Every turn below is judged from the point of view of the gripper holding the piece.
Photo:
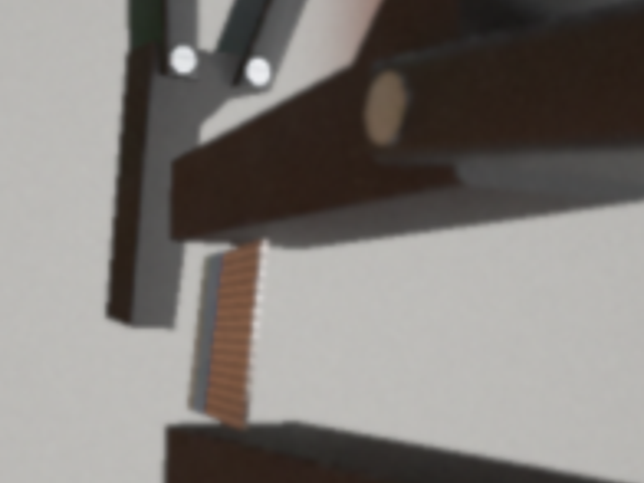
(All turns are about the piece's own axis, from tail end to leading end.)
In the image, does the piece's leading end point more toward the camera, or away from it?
away

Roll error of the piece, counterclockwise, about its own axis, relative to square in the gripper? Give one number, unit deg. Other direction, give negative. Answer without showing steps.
-5.1

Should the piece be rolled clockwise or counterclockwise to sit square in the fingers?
counterclockwise
